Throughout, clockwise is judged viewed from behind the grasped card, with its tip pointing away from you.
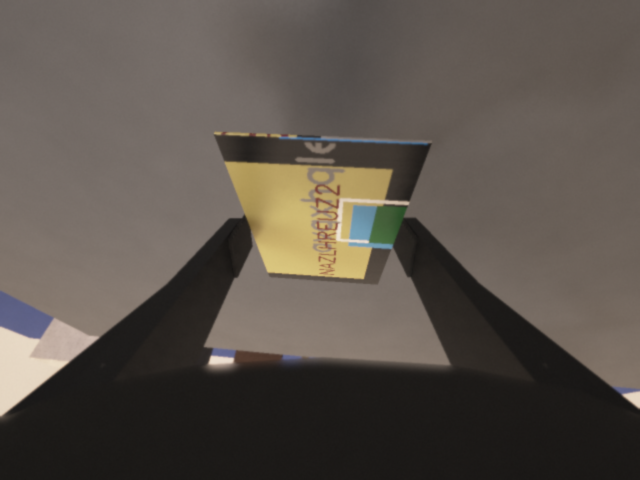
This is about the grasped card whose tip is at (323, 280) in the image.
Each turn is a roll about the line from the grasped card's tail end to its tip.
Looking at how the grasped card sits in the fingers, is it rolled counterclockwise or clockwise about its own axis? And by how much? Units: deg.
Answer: 5° clockwise
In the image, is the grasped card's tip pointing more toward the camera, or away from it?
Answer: Away
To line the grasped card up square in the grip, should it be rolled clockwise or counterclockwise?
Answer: Counterclockwise
